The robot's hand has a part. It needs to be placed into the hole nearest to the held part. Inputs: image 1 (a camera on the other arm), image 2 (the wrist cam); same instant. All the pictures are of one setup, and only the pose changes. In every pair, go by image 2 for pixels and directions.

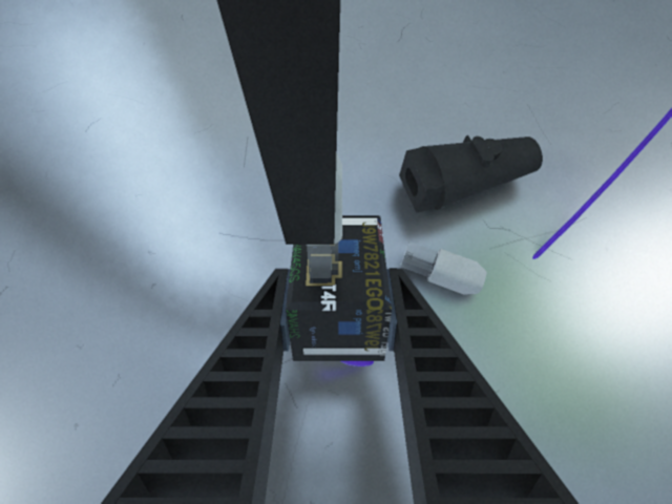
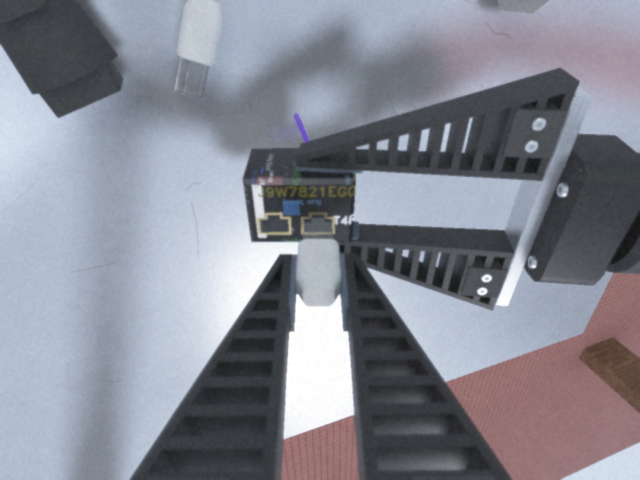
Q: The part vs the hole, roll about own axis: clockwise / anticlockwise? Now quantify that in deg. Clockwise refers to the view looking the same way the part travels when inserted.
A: 0°
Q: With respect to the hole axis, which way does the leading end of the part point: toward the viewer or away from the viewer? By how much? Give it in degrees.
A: 0°
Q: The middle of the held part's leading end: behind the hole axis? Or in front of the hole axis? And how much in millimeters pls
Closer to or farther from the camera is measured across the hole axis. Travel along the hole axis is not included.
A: 0.0 mm
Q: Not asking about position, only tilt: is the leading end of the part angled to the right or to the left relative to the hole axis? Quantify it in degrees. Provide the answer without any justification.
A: 0°
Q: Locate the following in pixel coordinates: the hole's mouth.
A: (318, 225)

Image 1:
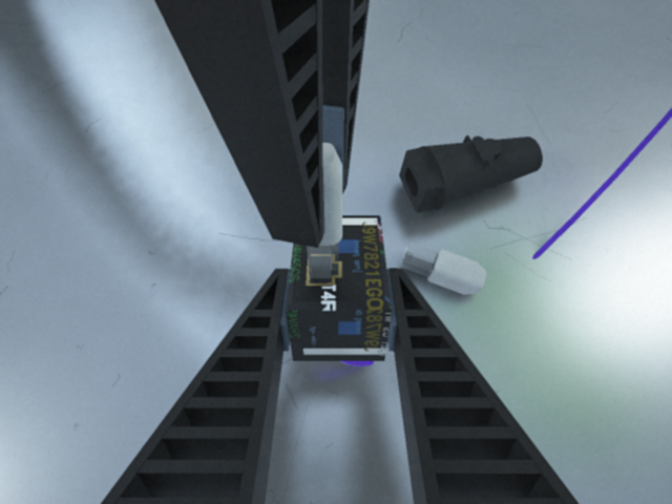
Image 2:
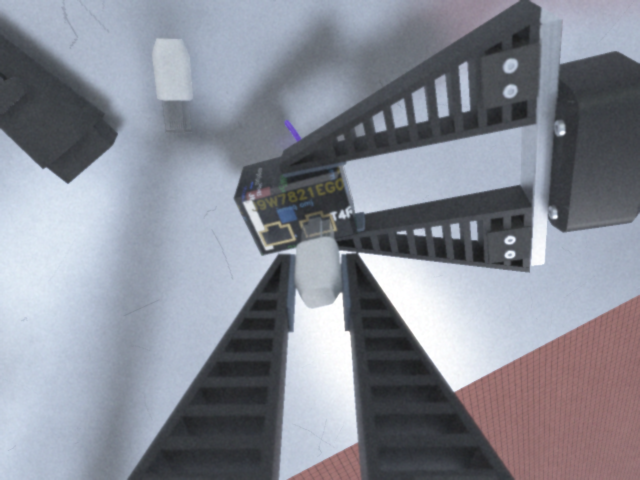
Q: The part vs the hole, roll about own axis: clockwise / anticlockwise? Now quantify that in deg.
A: 0°
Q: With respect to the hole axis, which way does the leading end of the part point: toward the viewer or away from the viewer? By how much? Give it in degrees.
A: 0°
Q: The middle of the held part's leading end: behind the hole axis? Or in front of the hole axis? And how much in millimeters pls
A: 0.0 mm
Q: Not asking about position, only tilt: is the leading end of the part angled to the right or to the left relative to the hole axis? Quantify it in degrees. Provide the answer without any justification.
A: 0°
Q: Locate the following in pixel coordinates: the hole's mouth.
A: (318, 225)

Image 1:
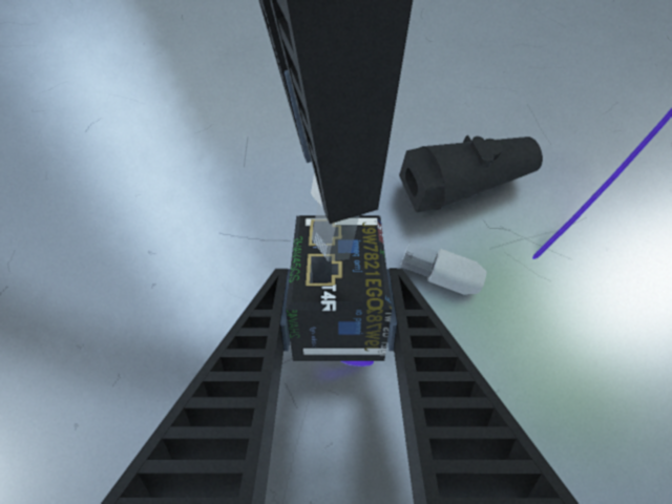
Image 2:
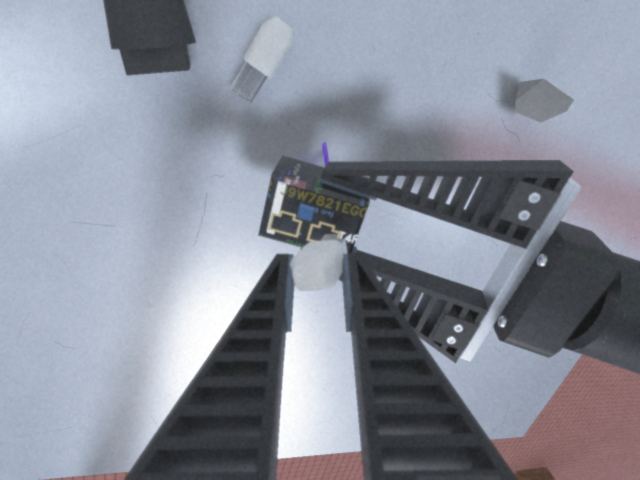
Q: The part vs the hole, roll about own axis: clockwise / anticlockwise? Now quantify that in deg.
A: 25° anticlockwise
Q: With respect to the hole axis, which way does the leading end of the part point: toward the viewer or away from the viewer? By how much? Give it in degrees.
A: 13° away
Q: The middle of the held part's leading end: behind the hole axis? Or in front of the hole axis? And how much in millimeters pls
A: 2.3 mm in front
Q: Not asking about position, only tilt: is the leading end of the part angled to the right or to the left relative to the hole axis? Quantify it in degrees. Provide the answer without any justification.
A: 10° right
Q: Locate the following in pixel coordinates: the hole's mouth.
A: (323, 236)

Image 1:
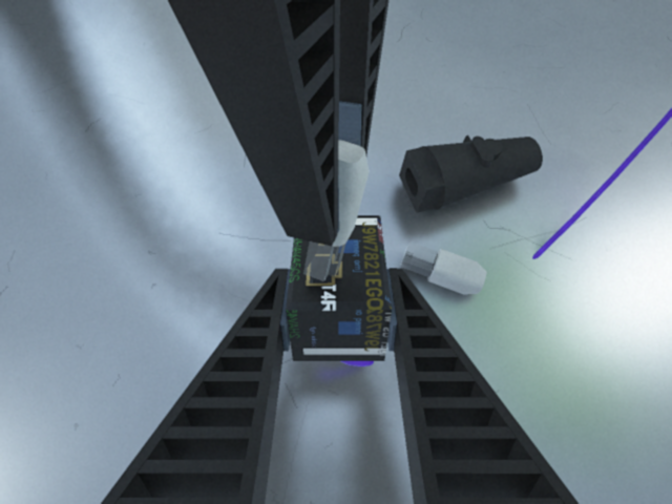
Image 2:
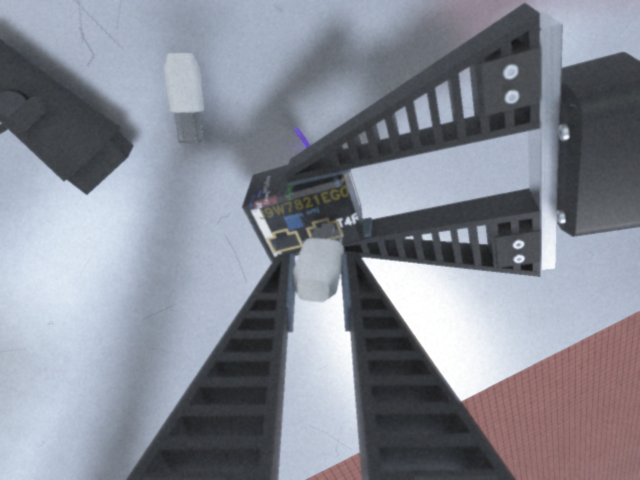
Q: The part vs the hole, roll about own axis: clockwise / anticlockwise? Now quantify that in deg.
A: 19° clockwise
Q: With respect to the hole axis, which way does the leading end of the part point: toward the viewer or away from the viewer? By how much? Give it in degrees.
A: 9° away
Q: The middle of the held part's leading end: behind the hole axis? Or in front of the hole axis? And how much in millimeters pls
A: 0.4 mm in front
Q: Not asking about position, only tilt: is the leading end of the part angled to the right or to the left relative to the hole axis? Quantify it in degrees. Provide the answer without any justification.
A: 7° right
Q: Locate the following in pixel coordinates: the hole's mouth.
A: (324, 232)

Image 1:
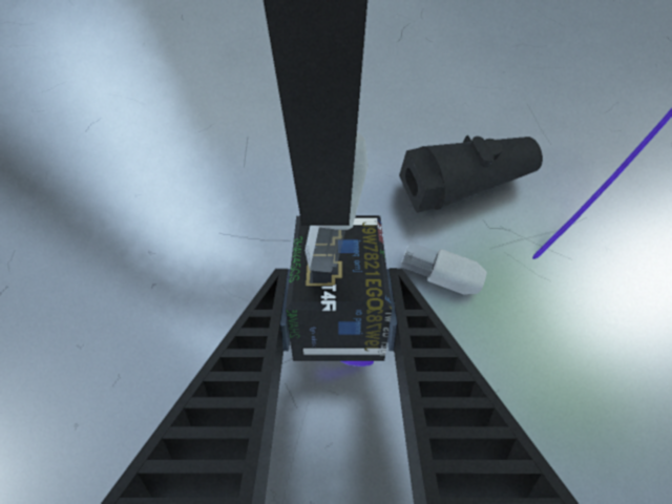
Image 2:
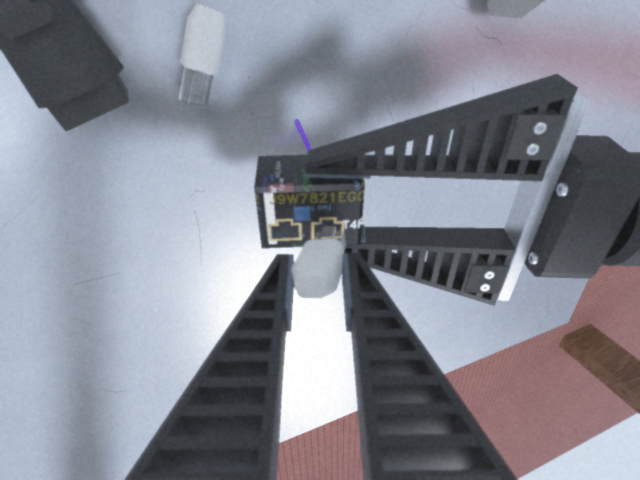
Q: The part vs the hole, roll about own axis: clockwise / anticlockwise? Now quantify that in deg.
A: 9° anticlockwise
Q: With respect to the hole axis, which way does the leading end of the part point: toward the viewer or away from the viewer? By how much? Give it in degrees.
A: 15° away
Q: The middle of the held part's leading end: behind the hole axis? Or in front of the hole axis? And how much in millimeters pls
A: 1.0 mm behind
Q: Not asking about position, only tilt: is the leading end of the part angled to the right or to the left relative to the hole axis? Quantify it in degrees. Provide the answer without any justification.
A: 13° right
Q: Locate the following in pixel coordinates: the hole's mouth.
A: (327, 230)
